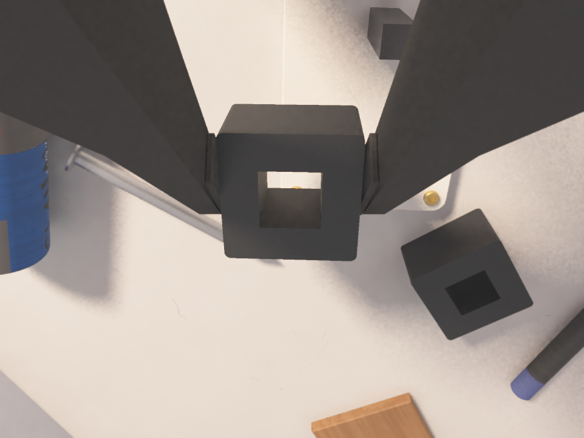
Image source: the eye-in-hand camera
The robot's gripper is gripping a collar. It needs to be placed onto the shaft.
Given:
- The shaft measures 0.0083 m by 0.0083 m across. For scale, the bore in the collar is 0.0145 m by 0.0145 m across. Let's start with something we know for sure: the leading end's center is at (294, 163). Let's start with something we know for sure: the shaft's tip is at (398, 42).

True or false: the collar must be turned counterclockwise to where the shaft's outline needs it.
False

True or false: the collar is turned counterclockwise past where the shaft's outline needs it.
True

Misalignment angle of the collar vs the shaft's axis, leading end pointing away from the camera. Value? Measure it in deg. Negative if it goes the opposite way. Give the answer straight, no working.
1

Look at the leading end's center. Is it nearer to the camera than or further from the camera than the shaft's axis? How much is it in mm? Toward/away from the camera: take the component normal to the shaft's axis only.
23.2 mm further

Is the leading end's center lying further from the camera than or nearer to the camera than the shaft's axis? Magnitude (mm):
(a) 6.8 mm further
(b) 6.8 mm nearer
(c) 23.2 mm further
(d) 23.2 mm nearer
c

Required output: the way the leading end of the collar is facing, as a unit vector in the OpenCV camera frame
[0.05, -0.49, 0.87]

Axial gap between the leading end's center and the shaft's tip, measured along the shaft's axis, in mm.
Can't tell exactly from nearly end-on: probably 0 to 6 mm. A look from the side would help.

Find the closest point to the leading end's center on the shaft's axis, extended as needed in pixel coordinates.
(400, 44)

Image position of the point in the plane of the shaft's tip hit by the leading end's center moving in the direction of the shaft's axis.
(294, 159)
